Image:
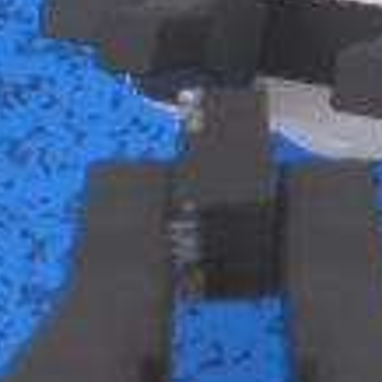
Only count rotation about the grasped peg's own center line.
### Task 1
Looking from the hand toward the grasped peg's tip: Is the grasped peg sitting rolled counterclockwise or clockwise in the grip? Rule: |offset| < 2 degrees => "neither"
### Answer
counterclockwise

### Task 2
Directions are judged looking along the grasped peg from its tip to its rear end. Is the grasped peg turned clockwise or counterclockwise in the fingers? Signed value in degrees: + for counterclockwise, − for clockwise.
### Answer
-5

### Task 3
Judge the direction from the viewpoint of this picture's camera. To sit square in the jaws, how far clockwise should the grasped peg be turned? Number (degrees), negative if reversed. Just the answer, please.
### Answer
5
